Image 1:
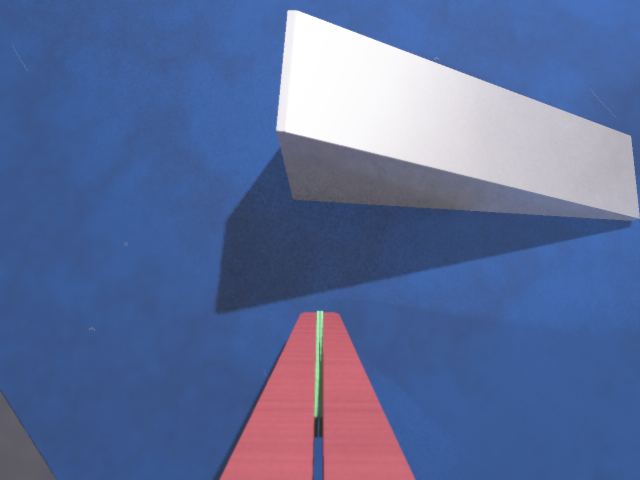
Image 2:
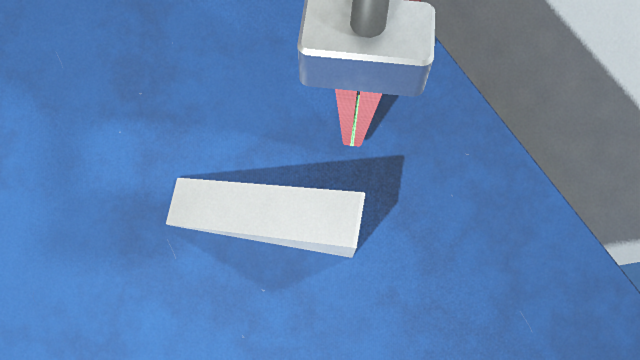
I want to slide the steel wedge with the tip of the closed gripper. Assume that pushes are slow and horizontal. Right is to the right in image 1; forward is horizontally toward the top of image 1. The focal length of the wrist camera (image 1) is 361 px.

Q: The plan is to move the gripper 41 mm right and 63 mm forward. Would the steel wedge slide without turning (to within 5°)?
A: Yes
